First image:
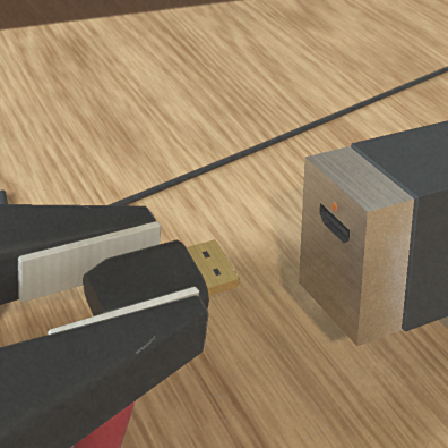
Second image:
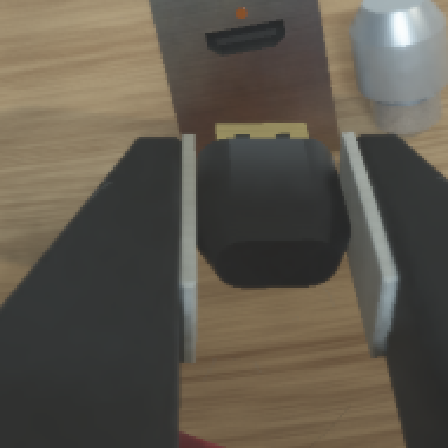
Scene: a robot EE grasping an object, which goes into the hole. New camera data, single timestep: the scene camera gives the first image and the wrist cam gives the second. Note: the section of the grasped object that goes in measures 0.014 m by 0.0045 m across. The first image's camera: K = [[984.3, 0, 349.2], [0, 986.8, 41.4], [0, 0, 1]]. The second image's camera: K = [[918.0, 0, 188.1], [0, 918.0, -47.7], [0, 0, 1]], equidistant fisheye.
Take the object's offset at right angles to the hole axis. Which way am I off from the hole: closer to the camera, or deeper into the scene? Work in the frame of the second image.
Deeper into the scene.
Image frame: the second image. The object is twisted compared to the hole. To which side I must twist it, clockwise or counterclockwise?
Counterclockwise
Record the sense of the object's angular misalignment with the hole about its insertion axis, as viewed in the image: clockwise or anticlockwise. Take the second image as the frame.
clockwise
